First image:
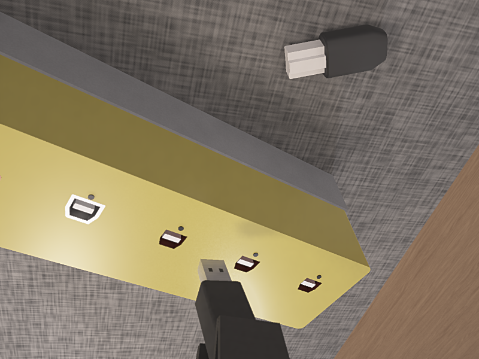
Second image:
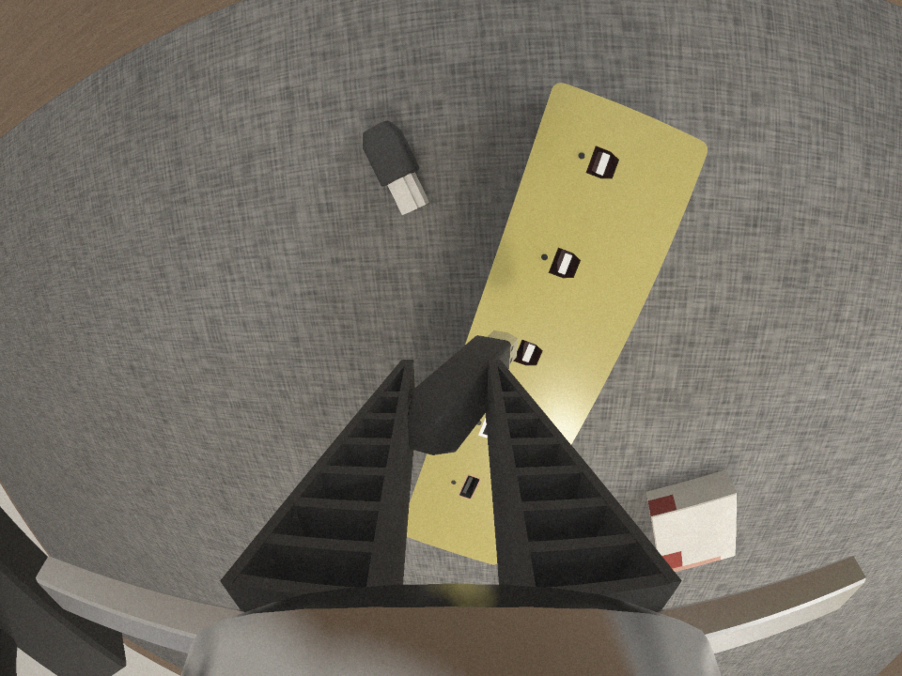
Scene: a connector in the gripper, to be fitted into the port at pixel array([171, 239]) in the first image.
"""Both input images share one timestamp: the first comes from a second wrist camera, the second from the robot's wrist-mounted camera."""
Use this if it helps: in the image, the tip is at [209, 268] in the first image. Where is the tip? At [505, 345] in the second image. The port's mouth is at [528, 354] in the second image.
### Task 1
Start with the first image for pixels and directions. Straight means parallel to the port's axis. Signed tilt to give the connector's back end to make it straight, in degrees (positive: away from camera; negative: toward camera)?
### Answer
+11.3°
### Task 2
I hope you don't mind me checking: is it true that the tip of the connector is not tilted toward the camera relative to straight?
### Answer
Yes
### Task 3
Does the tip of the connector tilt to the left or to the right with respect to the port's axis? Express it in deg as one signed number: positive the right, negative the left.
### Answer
-7.9
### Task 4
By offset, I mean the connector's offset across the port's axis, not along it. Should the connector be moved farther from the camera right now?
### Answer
Yes
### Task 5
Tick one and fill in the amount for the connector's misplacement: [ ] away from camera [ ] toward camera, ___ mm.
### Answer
Toward camera, 3.7 mm
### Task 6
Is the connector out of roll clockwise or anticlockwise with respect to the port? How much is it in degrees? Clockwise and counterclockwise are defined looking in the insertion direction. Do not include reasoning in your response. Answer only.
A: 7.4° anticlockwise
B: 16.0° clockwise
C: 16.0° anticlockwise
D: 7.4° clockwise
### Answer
C
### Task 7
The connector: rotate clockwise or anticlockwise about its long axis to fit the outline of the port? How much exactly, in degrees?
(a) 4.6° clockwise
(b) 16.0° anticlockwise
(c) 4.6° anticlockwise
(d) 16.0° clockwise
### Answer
d
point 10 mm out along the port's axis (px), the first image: [172, 261]
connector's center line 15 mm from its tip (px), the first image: [219, 299]
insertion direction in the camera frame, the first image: [-0.13, -0.64, 0.76]
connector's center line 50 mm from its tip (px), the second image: [427, 429]
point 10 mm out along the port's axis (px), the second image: [527, 368]
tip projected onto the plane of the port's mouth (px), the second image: [509, 322]
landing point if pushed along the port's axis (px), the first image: [205, 230]
